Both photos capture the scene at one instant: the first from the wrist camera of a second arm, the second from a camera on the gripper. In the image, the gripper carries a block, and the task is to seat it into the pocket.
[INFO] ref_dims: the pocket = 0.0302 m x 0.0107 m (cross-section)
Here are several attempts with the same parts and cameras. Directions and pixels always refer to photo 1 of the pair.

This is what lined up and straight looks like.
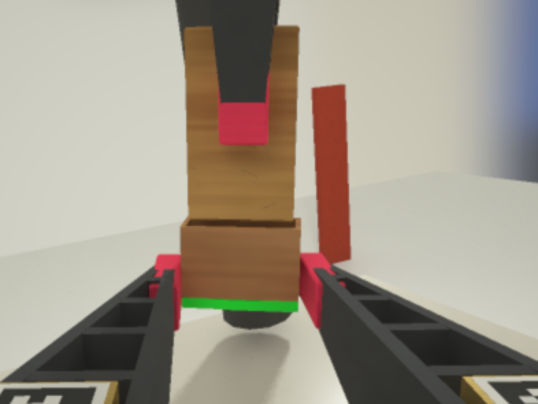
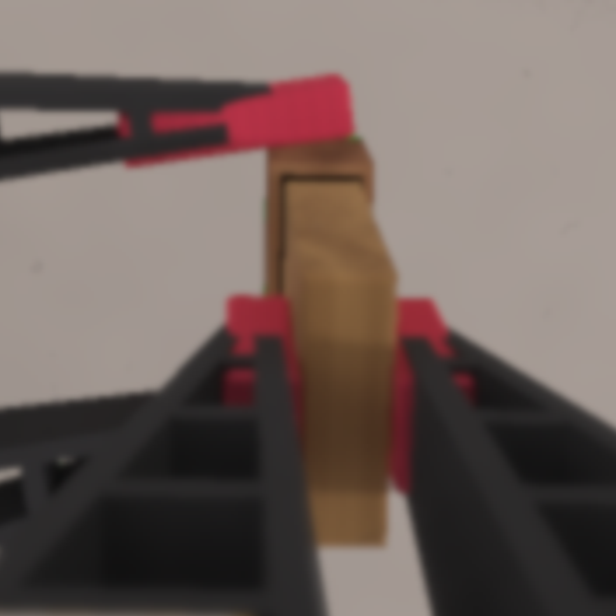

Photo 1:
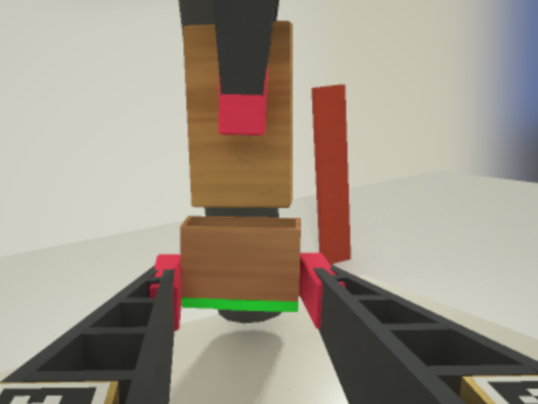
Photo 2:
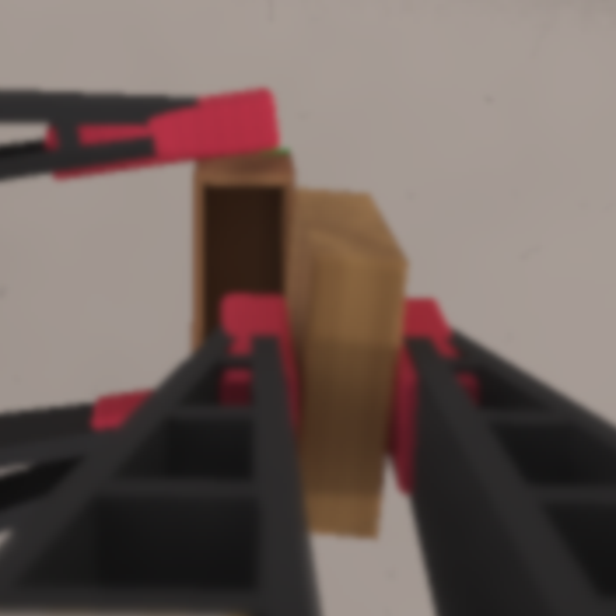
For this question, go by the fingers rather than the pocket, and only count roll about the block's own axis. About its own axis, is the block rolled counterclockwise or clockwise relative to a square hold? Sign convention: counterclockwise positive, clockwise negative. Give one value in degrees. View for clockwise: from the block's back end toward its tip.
-4
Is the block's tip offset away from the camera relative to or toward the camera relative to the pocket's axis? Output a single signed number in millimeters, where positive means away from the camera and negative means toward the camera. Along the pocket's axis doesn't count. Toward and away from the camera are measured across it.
+10.3
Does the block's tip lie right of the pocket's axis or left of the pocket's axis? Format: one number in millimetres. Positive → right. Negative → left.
+0.2
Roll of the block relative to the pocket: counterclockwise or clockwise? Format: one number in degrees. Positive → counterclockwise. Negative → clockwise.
-4
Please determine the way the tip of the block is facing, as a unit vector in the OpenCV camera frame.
[0.04, 0.95, 0.30]

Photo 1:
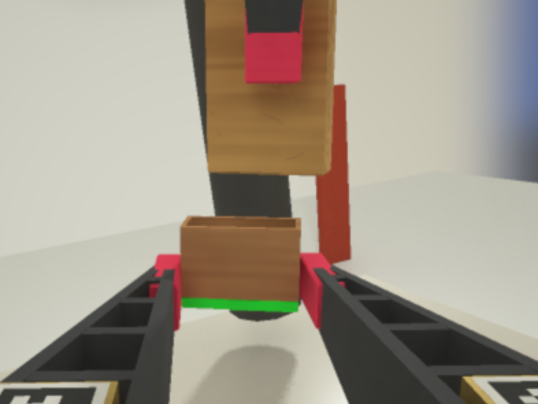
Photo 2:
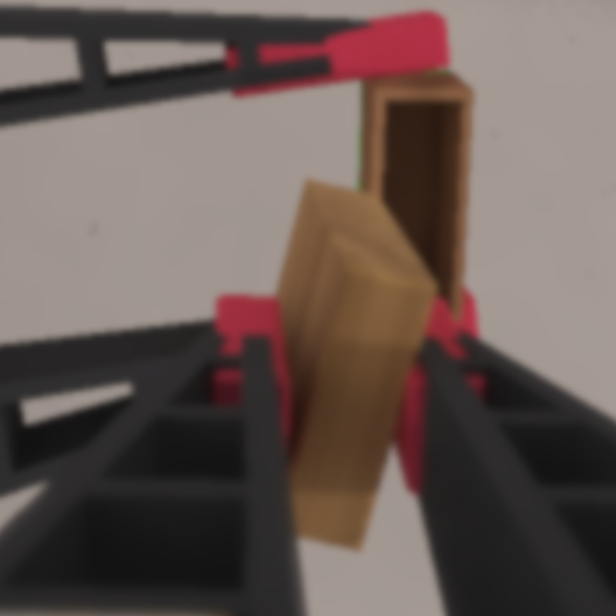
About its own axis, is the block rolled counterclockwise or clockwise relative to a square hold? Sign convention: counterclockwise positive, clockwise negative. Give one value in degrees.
-13
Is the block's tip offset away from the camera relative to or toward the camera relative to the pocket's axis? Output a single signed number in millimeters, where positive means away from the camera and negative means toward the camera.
-16.0
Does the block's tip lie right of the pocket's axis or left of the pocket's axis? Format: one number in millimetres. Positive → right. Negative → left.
+7.0
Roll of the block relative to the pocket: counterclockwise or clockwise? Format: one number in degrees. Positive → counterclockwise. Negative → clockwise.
-13
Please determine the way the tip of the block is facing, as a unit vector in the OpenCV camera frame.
[0.01, 0.96, 0.26]

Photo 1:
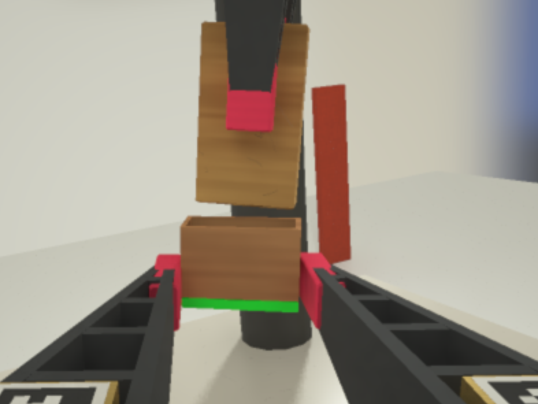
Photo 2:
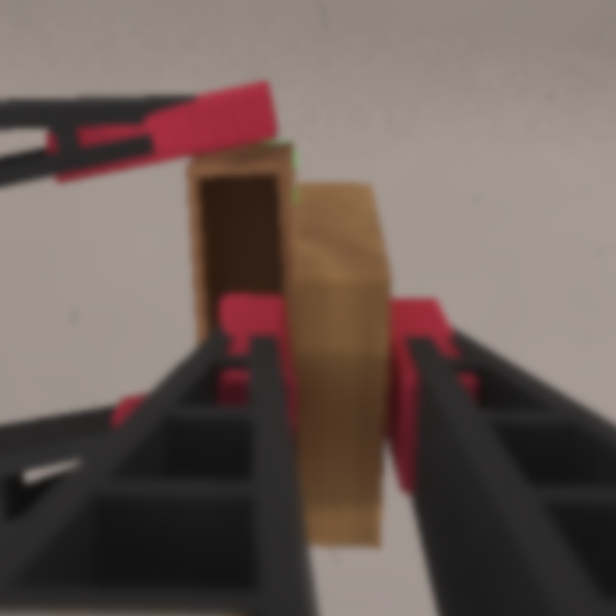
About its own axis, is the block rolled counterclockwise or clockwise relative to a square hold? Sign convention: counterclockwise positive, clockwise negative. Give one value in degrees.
0
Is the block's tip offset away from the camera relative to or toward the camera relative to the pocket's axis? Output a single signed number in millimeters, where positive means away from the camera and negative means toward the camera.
+11.6
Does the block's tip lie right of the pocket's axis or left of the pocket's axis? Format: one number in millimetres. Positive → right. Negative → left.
+1.2
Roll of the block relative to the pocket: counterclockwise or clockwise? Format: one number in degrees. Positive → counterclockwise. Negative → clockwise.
-4
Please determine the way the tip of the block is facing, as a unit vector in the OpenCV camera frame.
[-0.04, 0.96, 0.28]

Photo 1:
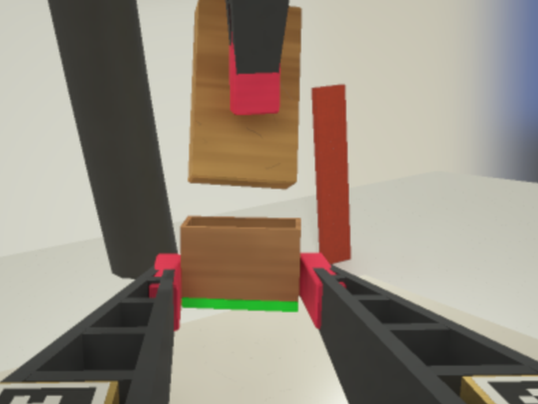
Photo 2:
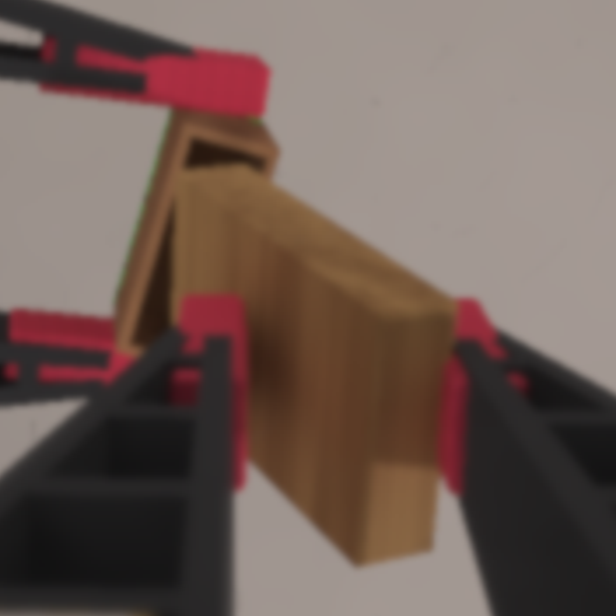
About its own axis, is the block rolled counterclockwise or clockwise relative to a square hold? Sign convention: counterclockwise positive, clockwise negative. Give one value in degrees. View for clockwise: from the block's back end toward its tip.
-2
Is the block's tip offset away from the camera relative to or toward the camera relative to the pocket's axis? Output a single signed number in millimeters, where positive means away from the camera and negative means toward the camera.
+0.1
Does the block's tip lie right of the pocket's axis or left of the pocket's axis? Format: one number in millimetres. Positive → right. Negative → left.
-0.1
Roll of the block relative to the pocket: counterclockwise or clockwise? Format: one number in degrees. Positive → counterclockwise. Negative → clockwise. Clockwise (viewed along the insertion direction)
+16
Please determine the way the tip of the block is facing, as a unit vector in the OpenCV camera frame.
[-0.04, 1.00, -0.07]
